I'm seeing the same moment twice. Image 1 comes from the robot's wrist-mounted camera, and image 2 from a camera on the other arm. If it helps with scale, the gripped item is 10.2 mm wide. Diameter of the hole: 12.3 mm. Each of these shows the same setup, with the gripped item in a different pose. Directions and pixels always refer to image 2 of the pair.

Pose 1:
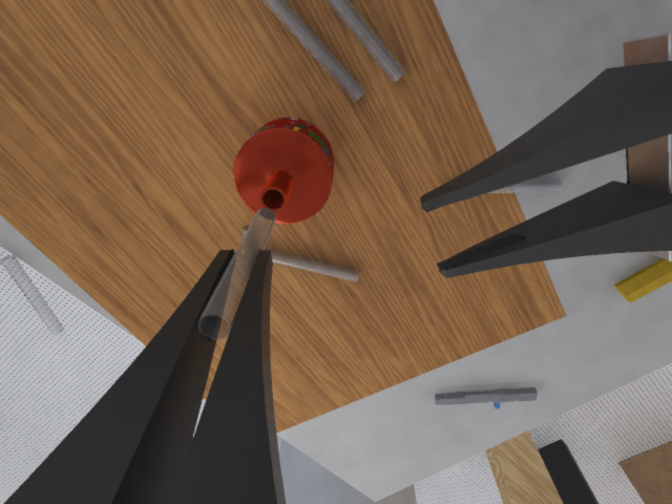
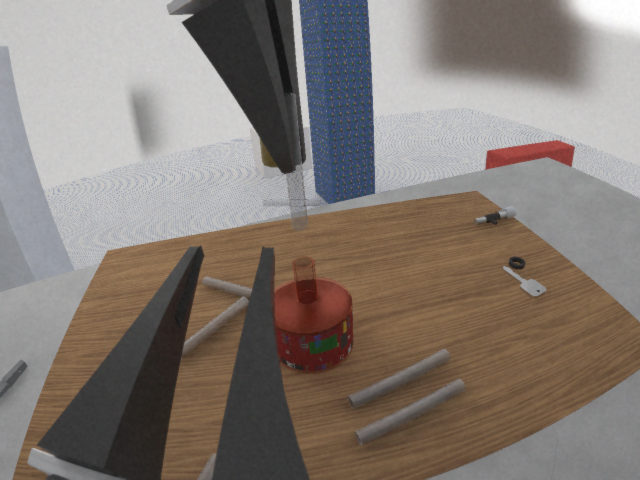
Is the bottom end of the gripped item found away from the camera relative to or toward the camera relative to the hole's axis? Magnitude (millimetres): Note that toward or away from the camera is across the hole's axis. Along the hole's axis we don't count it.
Toward, 2.0 mm
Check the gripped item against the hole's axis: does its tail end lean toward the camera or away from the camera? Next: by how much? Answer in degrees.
0°
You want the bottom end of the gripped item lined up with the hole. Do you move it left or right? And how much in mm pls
Left, 0.8 mm
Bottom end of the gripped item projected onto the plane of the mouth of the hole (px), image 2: (304, 263)

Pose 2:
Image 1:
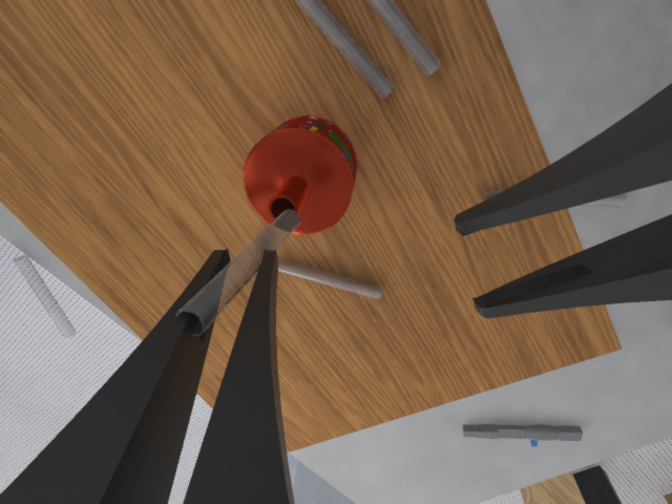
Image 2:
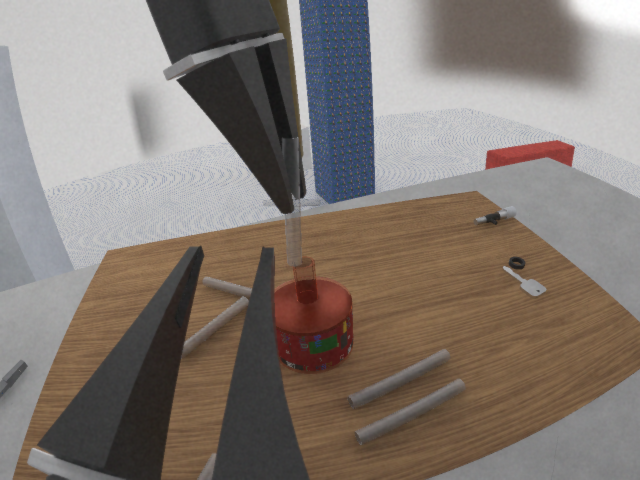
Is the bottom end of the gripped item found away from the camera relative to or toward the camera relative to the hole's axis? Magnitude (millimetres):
Toward, 2.0 mm
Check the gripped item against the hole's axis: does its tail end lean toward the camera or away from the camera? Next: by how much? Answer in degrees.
Away, 8°
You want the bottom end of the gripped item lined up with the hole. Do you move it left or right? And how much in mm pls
Right, 5.9 mm
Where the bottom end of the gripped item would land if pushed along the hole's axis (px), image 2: (295, 264)

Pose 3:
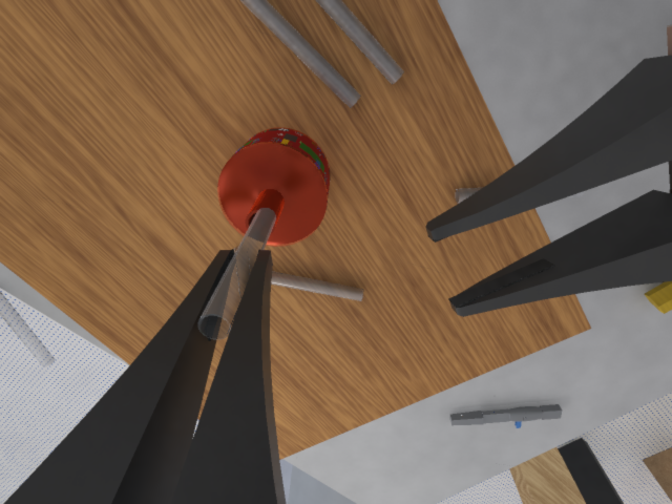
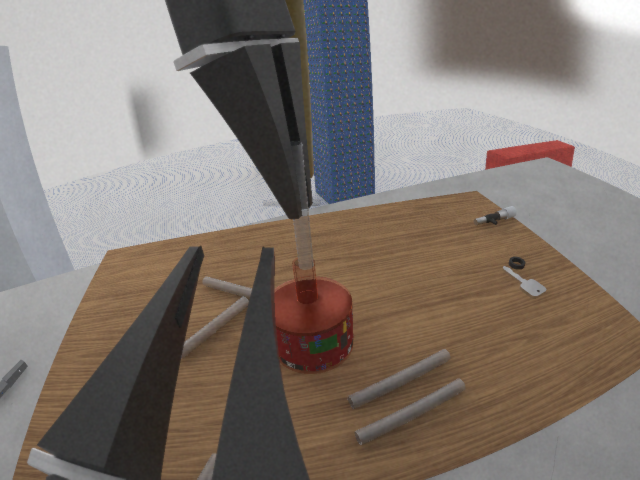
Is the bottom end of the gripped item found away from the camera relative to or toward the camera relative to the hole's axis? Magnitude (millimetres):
Toward, 4.7 mm
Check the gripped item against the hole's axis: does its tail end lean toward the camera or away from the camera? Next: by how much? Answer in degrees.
0°
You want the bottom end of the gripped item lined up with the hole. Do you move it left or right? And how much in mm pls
Left, 1.8 mm
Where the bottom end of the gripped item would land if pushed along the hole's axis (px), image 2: (306, 265)

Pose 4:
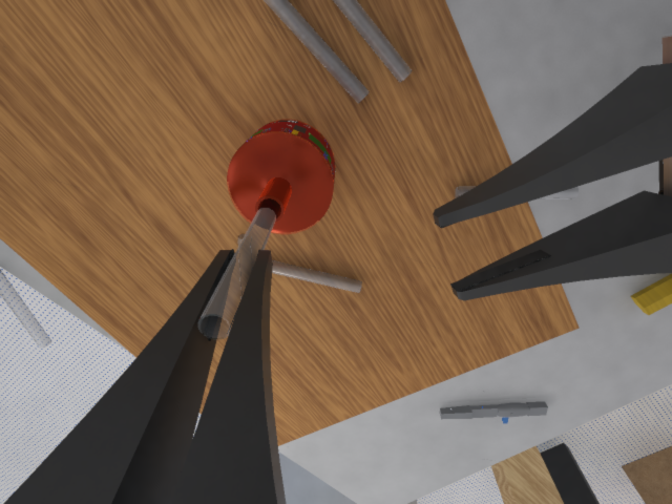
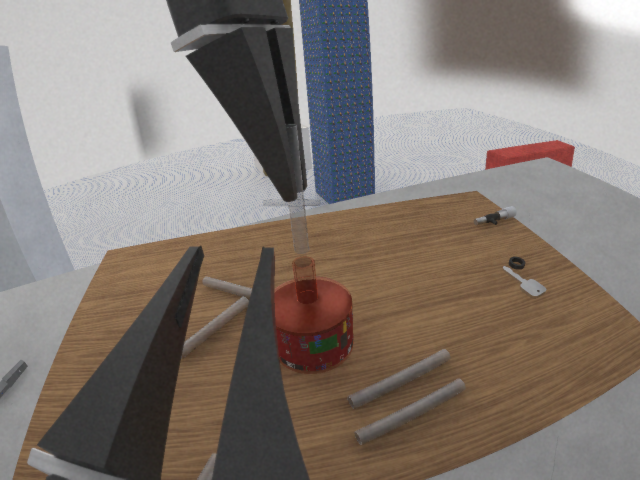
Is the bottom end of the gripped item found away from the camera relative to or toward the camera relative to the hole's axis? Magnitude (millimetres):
0.0 mm
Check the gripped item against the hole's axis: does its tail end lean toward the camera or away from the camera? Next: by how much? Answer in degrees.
0°
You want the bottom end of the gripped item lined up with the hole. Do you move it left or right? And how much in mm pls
0.0 mm
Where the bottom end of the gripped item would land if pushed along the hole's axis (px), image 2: (303, 262)

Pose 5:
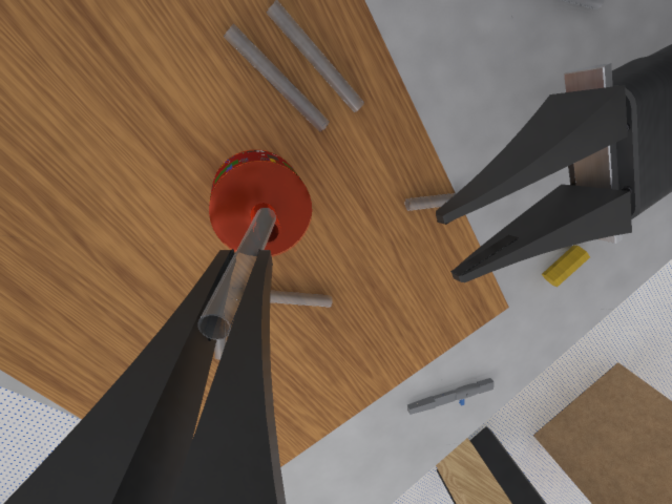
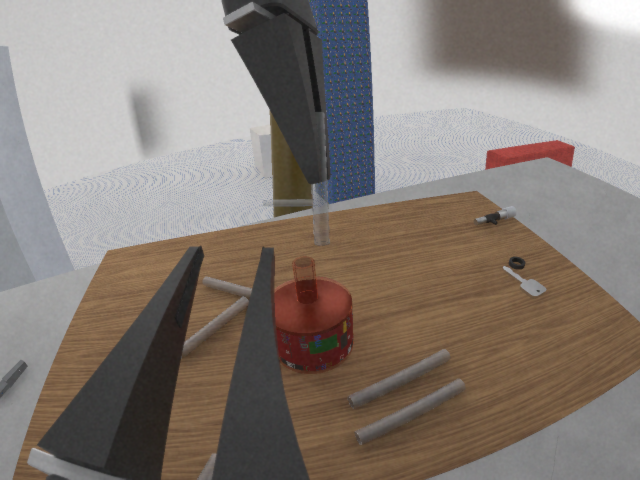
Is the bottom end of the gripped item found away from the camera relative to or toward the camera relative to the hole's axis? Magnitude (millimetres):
Toward, 5.0 mm
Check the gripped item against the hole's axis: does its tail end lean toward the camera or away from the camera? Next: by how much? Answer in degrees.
Away, 17°
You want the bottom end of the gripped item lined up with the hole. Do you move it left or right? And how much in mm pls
Left, 13.7 mm
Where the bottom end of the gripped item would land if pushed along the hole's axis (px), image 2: (323, 264)

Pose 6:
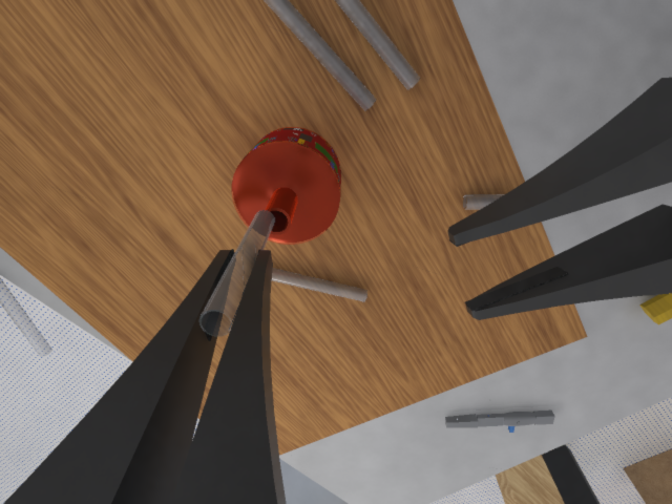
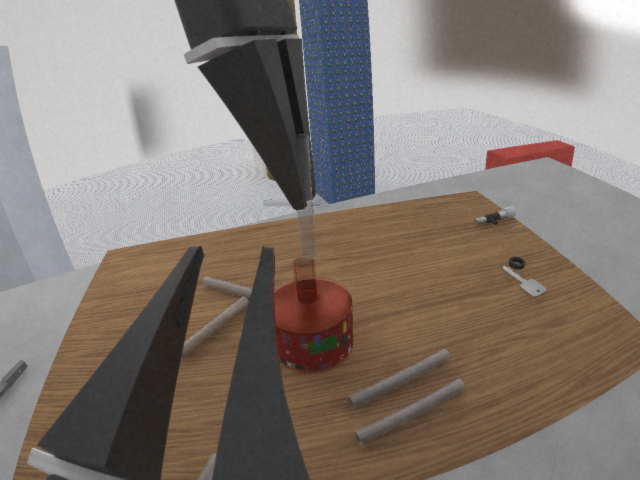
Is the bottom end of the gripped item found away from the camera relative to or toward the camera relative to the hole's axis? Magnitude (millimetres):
Away, 3.7 mm
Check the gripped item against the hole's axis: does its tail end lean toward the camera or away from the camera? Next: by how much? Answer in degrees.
Toward, 2°
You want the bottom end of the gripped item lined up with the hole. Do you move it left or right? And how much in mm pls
Left, 4.3 mm
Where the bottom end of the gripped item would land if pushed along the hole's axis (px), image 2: (309, 258)
